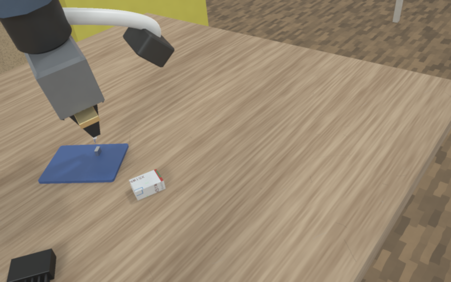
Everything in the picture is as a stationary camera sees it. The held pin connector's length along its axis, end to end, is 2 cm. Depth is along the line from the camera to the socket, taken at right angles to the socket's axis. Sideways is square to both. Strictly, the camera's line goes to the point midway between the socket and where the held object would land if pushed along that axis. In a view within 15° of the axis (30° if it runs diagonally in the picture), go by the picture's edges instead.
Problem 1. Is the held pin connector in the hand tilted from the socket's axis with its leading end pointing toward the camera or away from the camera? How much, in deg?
Hard to tell from this view: probably between 13° toward and 40° away. I'd look again from closer, or from another side.
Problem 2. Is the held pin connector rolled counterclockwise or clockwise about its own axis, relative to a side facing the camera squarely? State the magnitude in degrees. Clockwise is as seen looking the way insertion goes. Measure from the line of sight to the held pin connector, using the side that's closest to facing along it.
Unclear from this view: probably between 11° clockwise and 67° counterclockwise. A closer look or another angle would help.
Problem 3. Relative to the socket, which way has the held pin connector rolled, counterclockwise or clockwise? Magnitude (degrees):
Unclear from this view: somewhere between 13° clockwise and 65° counterclockwise. A closer look or another angle would help.
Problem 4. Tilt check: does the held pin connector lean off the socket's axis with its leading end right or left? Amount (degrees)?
Unclear from this view: probably between 28° left and 20° right. A closer look or another angle would help.
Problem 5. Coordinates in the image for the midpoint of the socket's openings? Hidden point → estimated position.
(97, 148)
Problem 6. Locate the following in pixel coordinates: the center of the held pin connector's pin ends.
(94, 141)
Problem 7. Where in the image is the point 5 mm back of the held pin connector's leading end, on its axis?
(94, 137)
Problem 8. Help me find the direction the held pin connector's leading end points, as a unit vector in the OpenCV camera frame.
[-0.08, 0.87, 0.49]
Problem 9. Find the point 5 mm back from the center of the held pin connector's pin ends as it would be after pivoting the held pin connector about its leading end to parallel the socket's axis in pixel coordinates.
(93, 138)
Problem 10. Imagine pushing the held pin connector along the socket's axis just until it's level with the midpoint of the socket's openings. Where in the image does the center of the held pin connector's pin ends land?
(97, 148)
